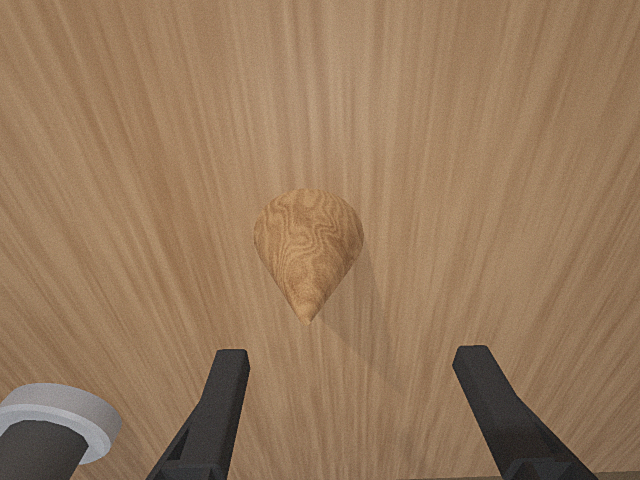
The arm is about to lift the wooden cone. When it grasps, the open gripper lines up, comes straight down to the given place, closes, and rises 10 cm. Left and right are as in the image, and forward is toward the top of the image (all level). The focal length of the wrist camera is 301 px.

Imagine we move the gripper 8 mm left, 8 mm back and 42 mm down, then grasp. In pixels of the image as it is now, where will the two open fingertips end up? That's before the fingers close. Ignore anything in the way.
[250, 290] and [393, 288]

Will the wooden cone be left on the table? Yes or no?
No

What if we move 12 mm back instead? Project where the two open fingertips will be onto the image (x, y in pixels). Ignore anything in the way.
[253, 382] and [445, 379]

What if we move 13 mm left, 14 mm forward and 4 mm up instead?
[190, 338] and [423, 334]
